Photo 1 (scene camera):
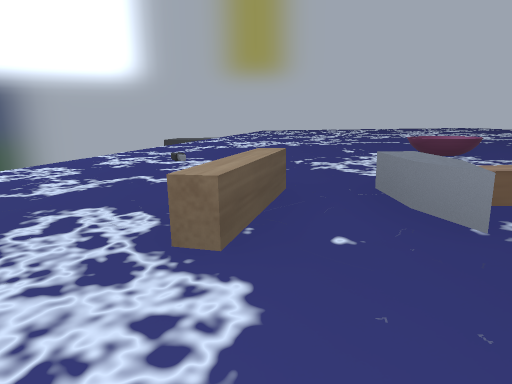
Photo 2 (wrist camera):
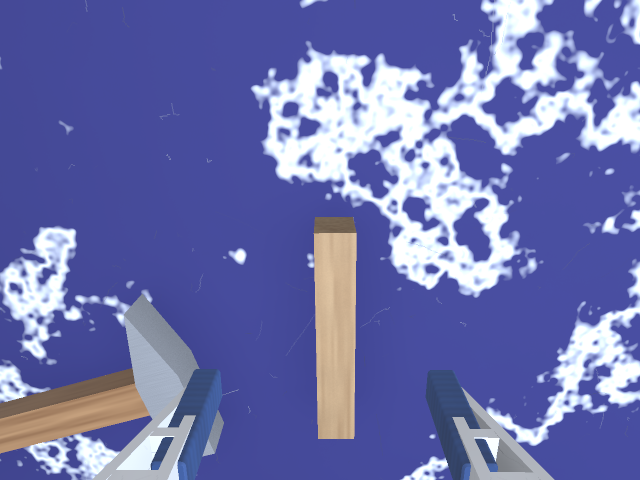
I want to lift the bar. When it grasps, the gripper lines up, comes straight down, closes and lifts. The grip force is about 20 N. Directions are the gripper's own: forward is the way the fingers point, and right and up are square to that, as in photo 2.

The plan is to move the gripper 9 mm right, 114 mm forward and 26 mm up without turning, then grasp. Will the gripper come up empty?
Yes

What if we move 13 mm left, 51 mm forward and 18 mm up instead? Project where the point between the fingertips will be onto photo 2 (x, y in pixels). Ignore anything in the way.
(290, 265)

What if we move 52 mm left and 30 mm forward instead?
(183, 331)

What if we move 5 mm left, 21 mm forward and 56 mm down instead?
(309, 472)

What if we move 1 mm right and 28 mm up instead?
(326, 299)

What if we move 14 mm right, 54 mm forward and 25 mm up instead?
(358, 247)
